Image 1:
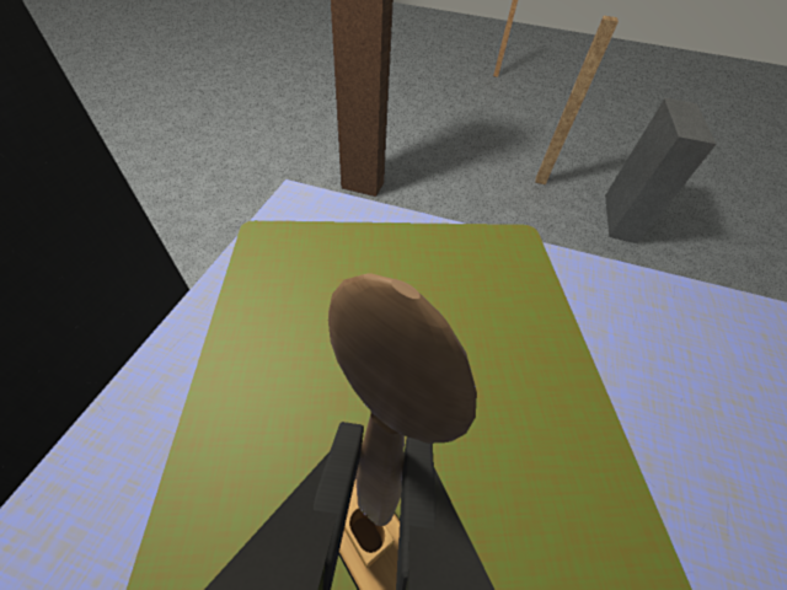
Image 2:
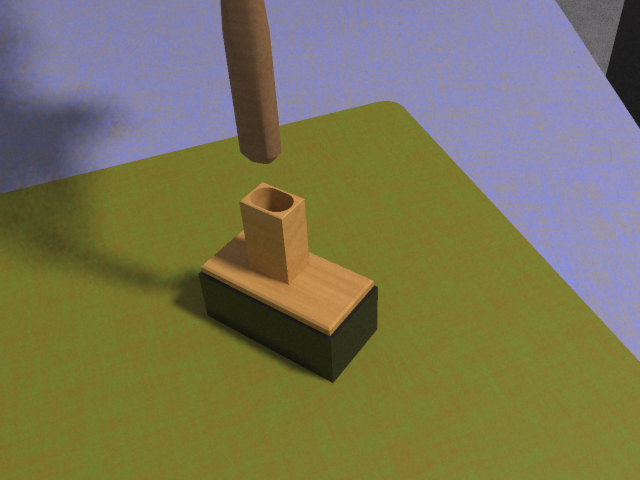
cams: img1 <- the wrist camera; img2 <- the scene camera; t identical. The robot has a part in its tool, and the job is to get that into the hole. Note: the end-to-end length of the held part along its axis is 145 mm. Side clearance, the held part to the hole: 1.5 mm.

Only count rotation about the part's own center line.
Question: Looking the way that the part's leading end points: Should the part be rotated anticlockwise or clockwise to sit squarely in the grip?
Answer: anticlockwise
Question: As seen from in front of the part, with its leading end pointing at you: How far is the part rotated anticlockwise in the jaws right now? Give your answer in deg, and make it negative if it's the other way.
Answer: 30
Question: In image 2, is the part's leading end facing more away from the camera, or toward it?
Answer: away
